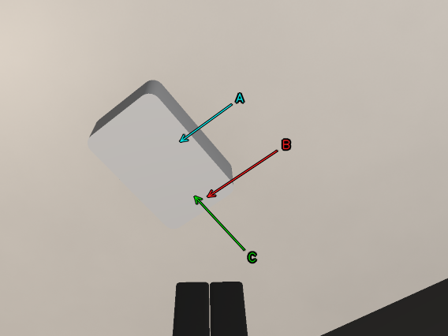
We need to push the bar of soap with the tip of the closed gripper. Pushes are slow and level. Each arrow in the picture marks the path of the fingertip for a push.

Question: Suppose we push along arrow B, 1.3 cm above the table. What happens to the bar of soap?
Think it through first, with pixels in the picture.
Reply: The push goes from (276, 150) to (208, 196).
In the picture, it goes mostly left.
The center of mass is at (163, 157).
The push's line passes below the center of mass.
Pushing left, below the center of mass, turns it clockwise.
Answer: It slides, and turns clockwise by about 25° (seen from above).
